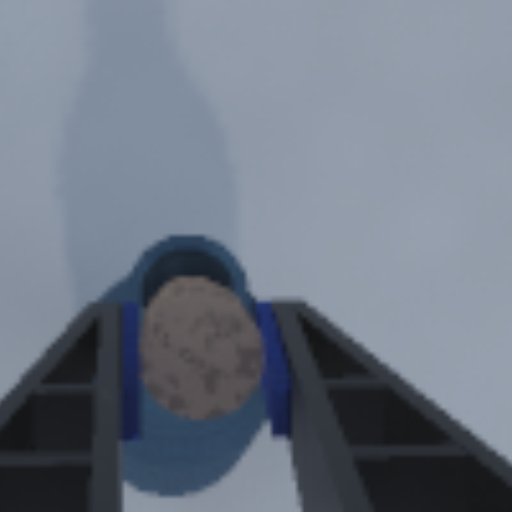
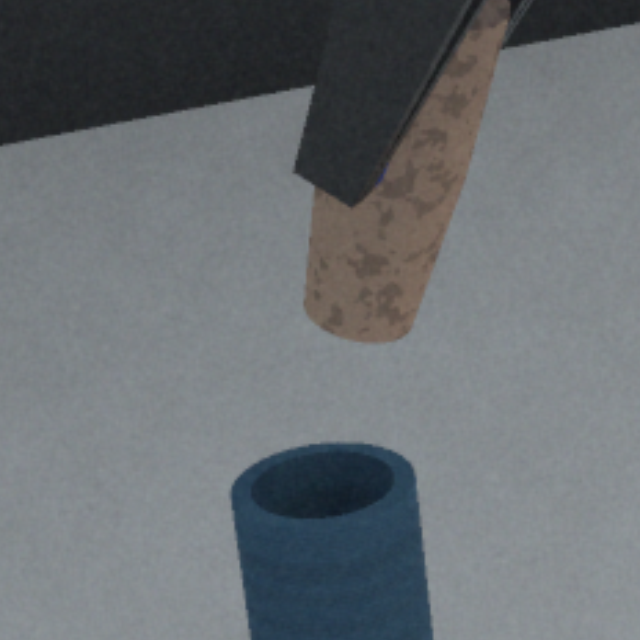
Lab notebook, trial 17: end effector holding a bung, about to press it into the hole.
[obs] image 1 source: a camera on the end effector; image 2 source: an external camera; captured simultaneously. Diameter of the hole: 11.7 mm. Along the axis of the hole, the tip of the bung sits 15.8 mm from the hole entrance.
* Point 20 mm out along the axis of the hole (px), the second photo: (294, 258)
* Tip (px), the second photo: (358, 313)
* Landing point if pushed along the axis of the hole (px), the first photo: (187, 334)
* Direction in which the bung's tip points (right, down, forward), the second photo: [-0.22, 0.82, 0.53]

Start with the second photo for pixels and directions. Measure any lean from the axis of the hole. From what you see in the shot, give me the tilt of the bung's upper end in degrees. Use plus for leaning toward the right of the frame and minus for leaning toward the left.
16.3°
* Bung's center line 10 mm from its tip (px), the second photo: (382, 202)

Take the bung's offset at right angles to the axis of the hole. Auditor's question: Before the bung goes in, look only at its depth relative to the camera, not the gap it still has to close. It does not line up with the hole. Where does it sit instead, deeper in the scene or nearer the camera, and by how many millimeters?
Nearer the camera, 2 mm

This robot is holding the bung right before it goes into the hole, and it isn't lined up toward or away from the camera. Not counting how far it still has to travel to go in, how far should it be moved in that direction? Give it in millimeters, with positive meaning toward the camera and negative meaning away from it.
-2 mm
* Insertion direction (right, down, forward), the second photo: [0.08, 0.89, 0.45]
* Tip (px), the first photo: (190, 313)
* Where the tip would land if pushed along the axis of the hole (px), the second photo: (379, 491)
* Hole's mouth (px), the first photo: (187, 293)
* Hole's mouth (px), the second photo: (322, 484)
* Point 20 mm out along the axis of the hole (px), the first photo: (192, 262)
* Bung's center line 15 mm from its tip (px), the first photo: (195, 335)

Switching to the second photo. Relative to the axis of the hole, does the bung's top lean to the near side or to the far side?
Near side

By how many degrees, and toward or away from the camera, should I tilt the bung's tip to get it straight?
8.2 degrees, toward the camera.

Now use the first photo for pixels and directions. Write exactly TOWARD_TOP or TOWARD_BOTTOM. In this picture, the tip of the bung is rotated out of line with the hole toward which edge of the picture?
TOWARD_TOP

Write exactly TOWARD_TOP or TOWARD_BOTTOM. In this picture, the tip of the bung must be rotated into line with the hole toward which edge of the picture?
TOWARD_BOTTOM
